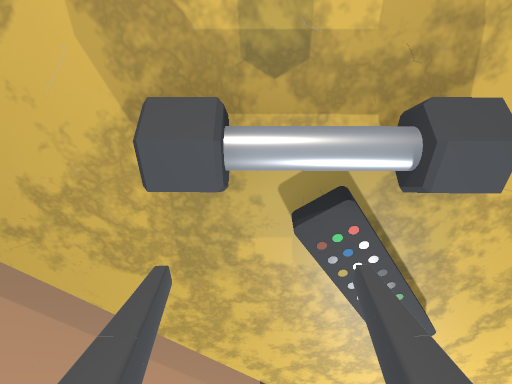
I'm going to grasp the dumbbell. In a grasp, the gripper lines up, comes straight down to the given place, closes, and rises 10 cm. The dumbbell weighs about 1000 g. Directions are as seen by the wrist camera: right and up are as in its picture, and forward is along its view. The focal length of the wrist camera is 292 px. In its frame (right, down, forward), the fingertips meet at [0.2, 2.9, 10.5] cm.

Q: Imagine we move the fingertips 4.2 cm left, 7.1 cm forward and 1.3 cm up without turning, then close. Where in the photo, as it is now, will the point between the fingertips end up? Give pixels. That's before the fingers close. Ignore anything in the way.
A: [189, 218]

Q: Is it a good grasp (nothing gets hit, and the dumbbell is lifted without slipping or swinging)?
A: No
